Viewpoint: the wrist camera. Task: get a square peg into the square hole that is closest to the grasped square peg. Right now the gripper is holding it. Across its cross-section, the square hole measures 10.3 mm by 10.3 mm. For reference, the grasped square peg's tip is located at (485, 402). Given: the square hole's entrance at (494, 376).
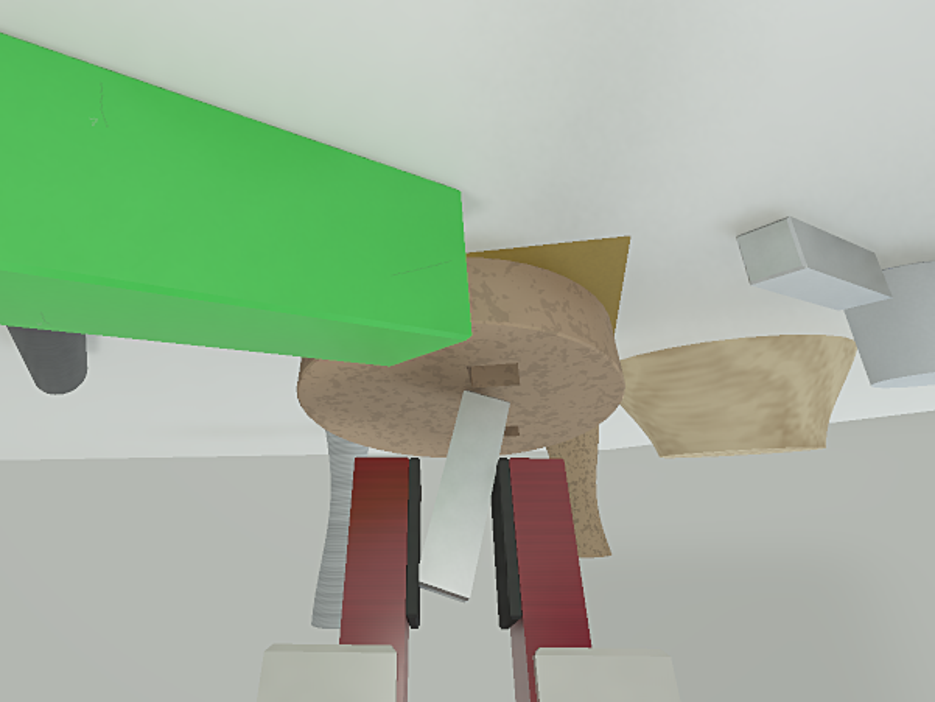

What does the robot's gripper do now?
Tilt the square peg's tail end 16° right and 3° closer to the camera, pivoting on its leading end. Turn it 10° counterclockwise, as seen from its tail end. Shift the square peg 2.2 mm right and 7.2 mm closer to the camera. Then push it straight in.
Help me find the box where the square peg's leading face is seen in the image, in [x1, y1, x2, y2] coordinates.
[465, 389, 507, 414]
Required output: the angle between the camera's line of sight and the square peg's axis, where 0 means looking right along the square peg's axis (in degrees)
70
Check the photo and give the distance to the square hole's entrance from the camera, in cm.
12.0 cm
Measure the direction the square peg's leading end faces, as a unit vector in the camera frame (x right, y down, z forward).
[0.28, -0.79, 0.54]
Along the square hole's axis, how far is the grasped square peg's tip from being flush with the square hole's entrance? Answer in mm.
2.6 mm
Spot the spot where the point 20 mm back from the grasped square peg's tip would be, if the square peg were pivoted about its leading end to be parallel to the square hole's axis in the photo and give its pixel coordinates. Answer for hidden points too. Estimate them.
(492, 501)
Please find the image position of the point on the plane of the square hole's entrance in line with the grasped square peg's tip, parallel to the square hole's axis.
(484, 391)
